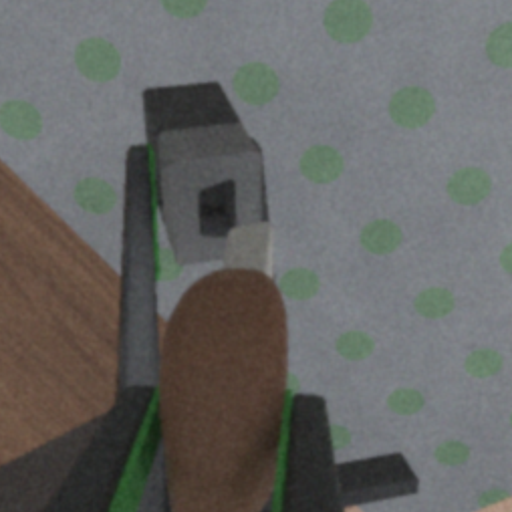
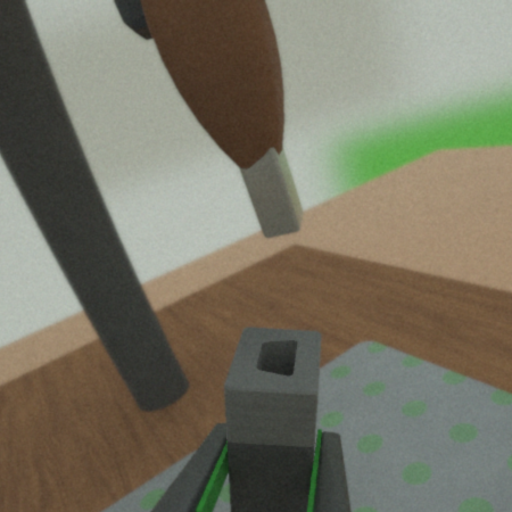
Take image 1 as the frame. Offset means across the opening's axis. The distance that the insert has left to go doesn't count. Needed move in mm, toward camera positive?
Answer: -6.8 mm
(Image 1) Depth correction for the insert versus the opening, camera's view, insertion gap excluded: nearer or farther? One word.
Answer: farther
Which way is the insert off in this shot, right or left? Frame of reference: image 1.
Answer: It's off to the right.
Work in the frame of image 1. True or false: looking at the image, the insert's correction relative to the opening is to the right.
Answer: False
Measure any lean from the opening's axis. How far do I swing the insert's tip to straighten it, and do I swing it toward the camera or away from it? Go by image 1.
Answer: 8°, toward the camera
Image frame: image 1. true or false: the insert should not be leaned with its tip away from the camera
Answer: true
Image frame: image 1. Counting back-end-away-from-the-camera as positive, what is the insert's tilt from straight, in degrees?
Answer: -8 degrees
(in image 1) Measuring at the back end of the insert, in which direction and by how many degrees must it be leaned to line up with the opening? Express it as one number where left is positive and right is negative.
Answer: -19°
